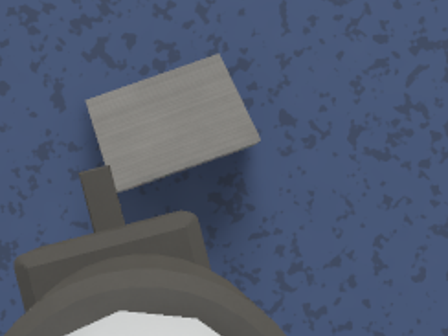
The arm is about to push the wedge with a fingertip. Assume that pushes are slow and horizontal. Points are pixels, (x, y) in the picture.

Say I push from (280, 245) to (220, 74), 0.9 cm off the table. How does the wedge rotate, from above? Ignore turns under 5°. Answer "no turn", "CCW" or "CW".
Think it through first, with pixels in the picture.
In the picture, it goes mostly up.
The center of mass is at (173, 135).
The push's line passes right of the center of mass.
Pushing up, right of the center of mass, turns it counterclockwise.
Answer: CCW
